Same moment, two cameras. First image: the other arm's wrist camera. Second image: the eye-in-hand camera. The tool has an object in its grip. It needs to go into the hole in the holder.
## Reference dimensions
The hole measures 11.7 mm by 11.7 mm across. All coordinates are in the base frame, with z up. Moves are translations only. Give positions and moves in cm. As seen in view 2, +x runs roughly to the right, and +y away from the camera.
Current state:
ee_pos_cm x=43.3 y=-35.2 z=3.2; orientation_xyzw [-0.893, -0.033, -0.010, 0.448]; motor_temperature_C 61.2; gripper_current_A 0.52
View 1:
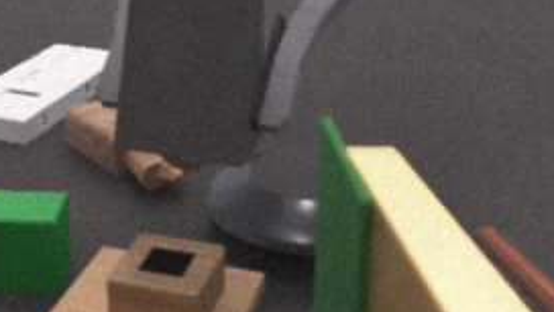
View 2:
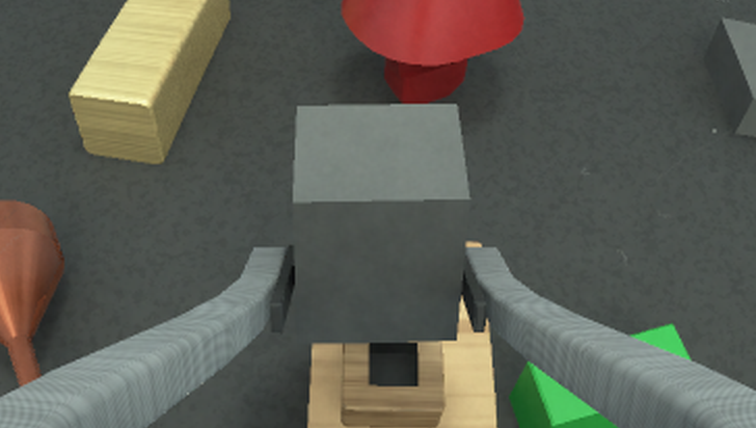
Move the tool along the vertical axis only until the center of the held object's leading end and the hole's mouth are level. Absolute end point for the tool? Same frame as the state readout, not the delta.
x=43.3 y=-35.2 z=0.5
